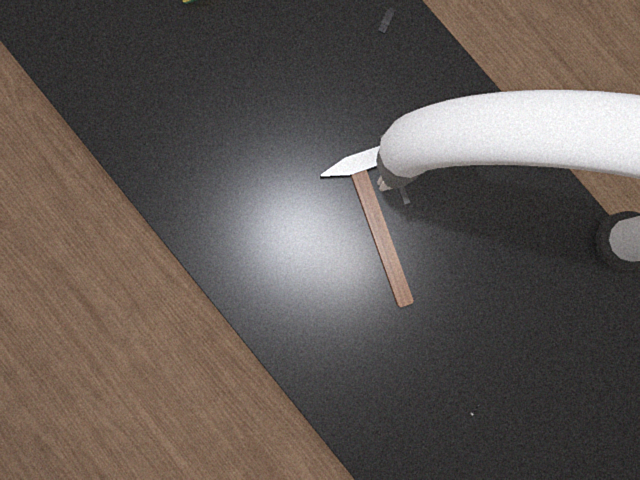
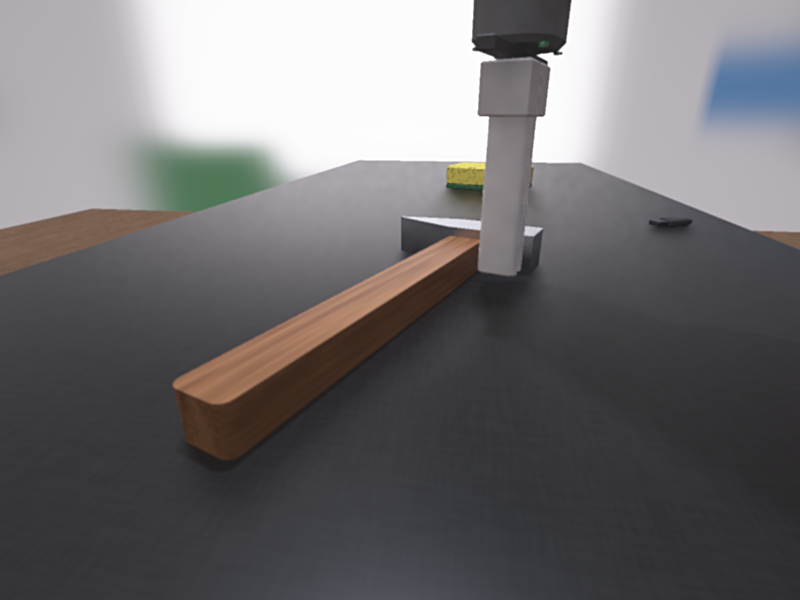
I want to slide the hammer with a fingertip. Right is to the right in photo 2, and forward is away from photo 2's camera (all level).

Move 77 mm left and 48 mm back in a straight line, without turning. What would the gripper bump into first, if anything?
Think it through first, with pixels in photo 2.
Path of the gripper's tip: [498, 271] to [364, 302]
Height above the table: 10 mm to 10 mm
After 21 mm, a finger hits the hammer at [457, 256].
Answer: The hammer
